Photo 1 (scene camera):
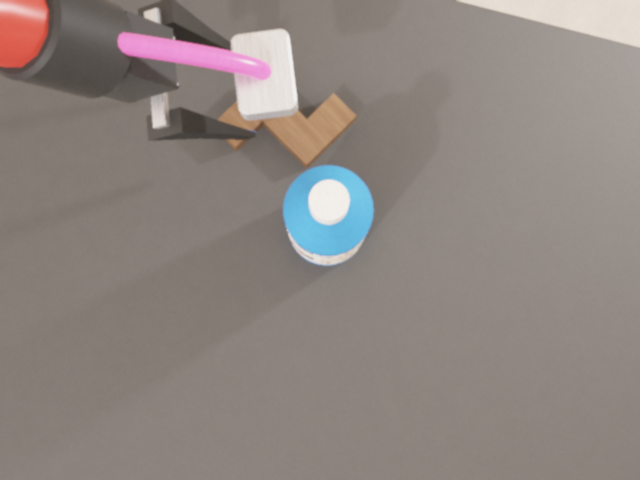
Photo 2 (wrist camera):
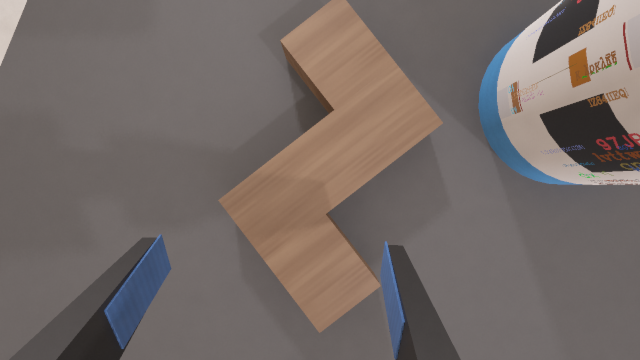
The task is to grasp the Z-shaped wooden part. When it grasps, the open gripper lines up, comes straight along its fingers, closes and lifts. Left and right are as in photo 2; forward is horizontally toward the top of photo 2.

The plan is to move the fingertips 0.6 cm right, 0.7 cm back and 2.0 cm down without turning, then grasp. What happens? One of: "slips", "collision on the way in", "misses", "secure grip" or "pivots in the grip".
misses
